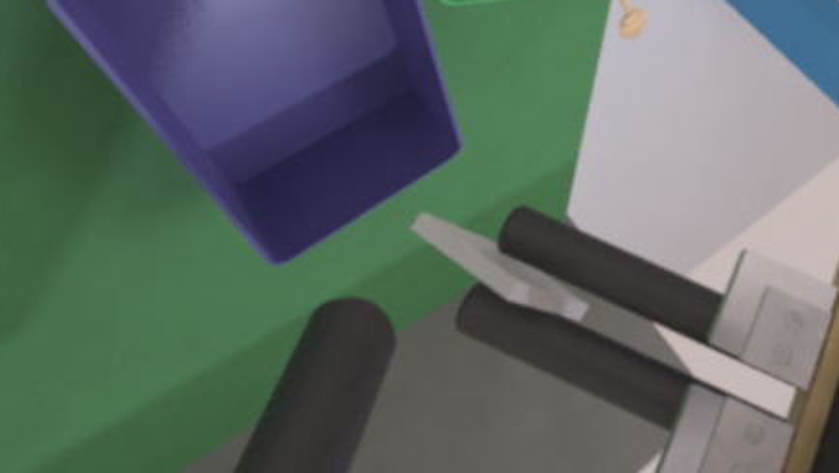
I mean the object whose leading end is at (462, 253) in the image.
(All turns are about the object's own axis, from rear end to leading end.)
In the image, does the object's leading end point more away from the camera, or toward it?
Toward
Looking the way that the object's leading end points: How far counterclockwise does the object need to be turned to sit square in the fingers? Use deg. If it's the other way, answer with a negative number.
-8.7
